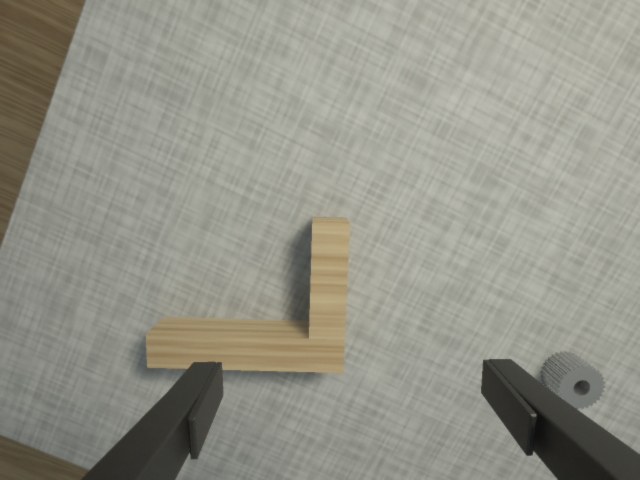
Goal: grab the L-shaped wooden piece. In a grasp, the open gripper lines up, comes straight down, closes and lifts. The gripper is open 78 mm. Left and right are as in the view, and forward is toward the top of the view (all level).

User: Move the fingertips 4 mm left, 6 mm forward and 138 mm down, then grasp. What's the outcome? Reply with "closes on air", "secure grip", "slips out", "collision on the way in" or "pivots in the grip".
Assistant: closes on air

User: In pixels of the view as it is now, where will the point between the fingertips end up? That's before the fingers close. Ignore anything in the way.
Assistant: (327, 258)

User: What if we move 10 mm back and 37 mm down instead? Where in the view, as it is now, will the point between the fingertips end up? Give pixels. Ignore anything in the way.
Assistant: (344, 354)

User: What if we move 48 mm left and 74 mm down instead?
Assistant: (239, 299)

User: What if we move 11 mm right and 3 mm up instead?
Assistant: (389, 381)

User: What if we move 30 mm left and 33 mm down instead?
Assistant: (265, 333)
